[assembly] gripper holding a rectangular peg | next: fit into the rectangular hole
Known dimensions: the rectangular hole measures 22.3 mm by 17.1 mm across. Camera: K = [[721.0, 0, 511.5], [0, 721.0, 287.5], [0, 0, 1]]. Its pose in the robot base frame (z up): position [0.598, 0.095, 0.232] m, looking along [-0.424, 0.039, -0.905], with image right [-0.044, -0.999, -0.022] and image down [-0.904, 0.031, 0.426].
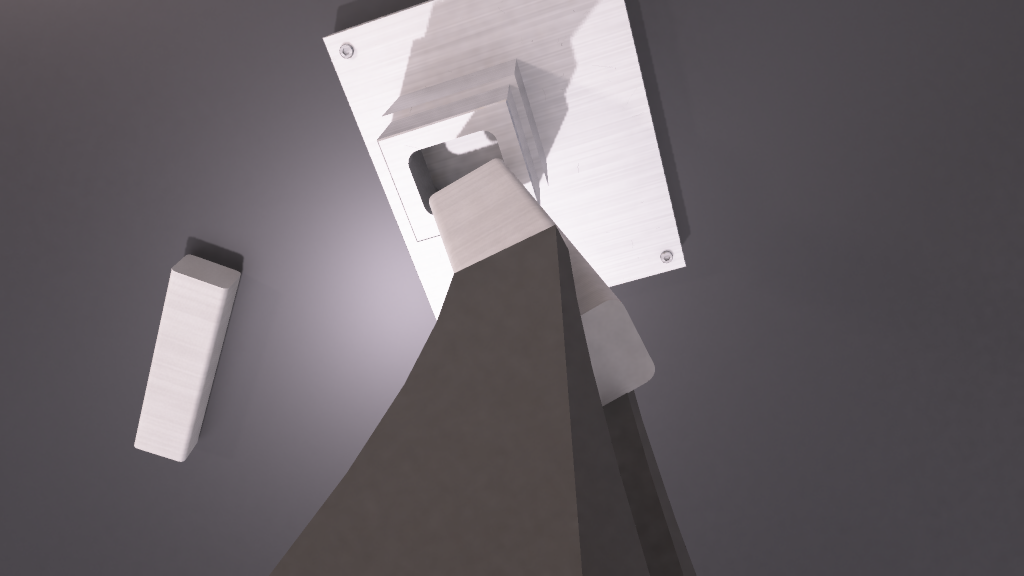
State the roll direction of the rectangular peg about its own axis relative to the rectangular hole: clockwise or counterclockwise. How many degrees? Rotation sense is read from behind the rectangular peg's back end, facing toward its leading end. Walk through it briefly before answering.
Across its leading end, its midline runs from (441, 224) to (514, 181)
Matched to the rectangular hole, that would run from (438, 217) to (517, 188)
So it's rolled about 10° counterclockwise
Answer: Counterclockwise, 10°
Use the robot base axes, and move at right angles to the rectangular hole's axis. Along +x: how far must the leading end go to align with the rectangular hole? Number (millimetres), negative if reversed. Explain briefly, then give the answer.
Move right ≈ -5.8 mm, along [-0.30, -0.95, 0.00]
Move farther from the camera ≈ -2.3 mm, along [-0.95, 0.30, 0.00]
x: -5.8 × -0.3 + -2.3 × -0.95 = 3.9 mm
Answer: +3.9
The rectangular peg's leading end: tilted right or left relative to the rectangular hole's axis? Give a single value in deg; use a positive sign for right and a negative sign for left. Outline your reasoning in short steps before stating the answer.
Leading end at (478, 202)
20 mm back along its center line: (493, 230)
If it were straight, that would be at (471, 233)
The difference has a component of 20.5 px right
At about 4.87 px/mm, that's 20.5 / 4.87 = 4.2 mm
Its back end leans asin(4.2 / 20) = 12° that way, so its leading end points left
Answer: -12
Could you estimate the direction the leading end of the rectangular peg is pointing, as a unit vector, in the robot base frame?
[-0.02, 0.23, -0.97]
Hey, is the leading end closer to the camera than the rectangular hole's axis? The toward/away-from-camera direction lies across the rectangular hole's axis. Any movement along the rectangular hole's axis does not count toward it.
No
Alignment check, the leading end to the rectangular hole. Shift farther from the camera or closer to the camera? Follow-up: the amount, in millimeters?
Closer, 2.3 mm
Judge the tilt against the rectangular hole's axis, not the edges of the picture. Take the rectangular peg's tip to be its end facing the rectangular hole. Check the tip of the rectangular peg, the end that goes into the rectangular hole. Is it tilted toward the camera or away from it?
Away from it
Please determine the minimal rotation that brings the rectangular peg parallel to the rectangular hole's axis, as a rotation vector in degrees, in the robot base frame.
[-13, -1, 0]
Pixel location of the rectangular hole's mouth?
(459, 174)
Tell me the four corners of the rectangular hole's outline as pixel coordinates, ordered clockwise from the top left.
(404, 154), (492, 127), (514, 193), (428, 219)
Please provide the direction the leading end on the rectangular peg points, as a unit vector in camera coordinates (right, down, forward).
[-0.20, -0.39, 0.90]
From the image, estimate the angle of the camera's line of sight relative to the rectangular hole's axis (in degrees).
17°
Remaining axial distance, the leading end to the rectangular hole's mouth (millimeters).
10.5 mm
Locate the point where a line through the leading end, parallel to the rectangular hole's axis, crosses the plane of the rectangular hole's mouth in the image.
(480, 189)
